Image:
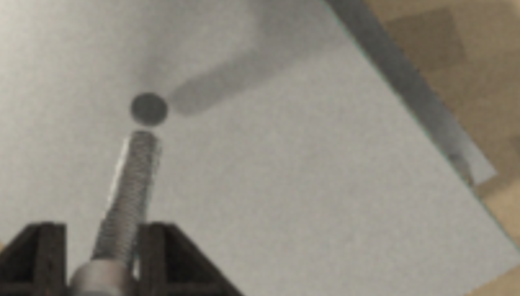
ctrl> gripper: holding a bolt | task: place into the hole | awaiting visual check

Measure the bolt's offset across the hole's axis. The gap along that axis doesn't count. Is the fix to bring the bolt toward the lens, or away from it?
Toward the lens, 1 mm.

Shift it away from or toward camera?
Toward

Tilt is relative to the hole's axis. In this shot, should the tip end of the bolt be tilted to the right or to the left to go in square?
It should be tilted to the left.

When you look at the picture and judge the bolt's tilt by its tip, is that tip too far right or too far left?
The tip is too far right.

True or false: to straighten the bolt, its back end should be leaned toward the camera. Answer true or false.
false
